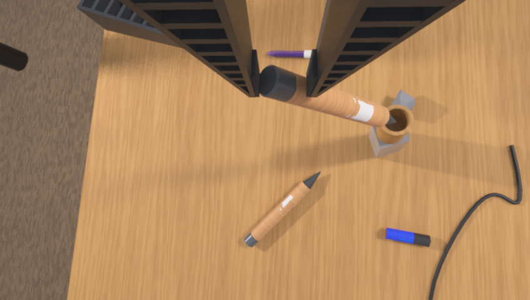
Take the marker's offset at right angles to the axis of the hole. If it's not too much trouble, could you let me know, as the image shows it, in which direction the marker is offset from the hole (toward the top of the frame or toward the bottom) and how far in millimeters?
Toward the bottom of the frame, 3.9 mm

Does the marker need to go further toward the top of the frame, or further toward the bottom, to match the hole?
Further toward the top

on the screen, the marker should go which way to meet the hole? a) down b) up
b

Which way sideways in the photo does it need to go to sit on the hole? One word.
right

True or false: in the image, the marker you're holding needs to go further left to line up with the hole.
False

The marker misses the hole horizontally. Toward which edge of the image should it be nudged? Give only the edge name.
right

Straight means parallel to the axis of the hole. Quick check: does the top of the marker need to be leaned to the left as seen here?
No.

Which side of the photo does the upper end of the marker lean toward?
The left.
